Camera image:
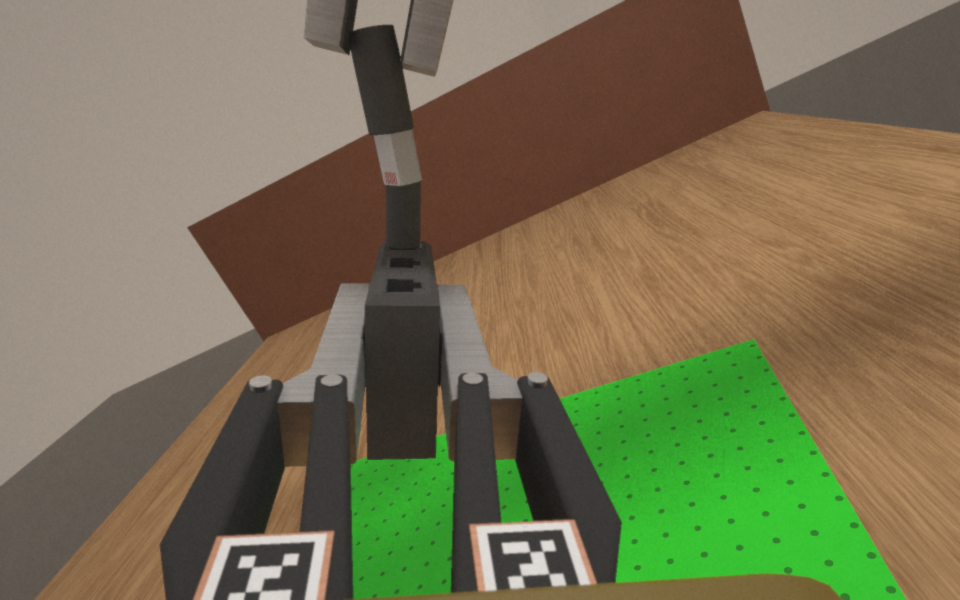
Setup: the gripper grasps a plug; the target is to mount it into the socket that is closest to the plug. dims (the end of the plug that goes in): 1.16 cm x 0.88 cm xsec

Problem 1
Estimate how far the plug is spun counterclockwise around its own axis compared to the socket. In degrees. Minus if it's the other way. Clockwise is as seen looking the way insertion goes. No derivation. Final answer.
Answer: 27
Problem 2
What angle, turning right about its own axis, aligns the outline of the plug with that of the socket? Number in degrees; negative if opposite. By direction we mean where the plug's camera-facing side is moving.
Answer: -27
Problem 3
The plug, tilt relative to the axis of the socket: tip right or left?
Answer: right
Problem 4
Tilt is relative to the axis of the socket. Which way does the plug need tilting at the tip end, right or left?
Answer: Left
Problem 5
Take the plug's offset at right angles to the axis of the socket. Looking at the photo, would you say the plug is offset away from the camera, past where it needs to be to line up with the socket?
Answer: No
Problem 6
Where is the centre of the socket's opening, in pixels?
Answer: (401, 262)
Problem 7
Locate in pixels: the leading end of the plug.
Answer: (402, 183)
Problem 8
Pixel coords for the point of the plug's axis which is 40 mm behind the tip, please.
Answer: (372, 39)
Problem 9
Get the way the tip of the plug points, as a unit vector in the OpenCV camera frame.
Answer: [0.16, 0.93, 0.34]
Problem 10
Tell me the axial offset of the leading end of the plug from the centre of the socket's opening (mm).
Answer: 25.2 mm
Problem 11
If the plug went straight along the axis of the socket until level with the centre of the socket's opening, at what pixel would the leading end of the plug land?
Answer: (401, 264)
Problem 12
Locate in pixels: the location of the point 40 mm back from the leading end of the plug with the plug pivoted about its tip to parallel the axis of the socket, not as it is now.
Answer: (402, 38)
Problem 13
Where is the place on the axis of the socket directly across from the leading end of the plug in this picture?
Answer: (402, 182)
